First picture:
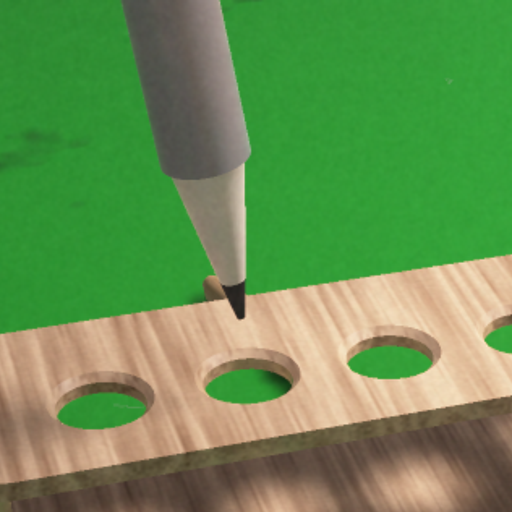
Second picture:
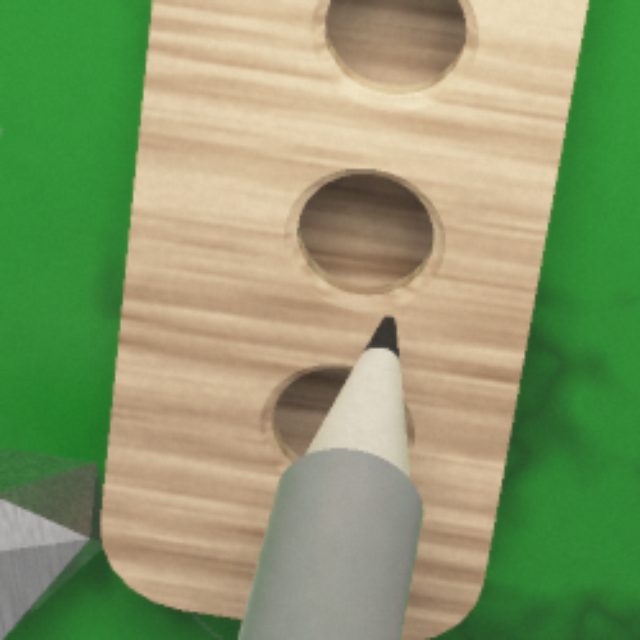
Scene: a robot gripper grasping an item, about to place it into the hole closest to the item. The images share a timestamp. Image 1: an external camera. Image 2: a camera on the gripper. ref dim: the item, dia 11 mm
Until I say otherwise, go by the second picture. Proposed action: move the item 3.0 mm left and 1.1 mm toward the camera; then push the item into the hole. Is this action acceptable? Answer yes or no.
No. Swing the item's tail end 2° right and 8° toward the camera, pivoting on its leading end. Then make that move, and slide it straight in.
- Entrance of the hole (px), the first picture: (247, 375)
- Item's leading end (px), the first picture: (241, 317)
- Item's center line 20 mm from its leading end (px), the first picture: (209, 175)
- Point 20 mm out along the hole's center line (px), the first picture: (240, 238)
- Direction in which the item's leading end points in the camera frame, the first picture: [0.13, 0.82, 0.56]
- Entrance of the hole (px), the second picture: (364, 240)
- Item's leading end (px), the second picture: (389, 321)
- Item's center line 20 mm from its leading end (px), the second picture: (353, 485)
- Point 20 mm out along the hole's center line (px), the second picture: (343, 363)
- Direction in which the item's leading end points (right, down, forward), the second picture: [0.16, -0.54, 0.83]
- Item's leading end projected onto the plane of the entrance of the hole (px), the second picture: (398, 258)
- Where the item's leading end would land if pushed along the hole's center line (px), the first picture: (244, 388)
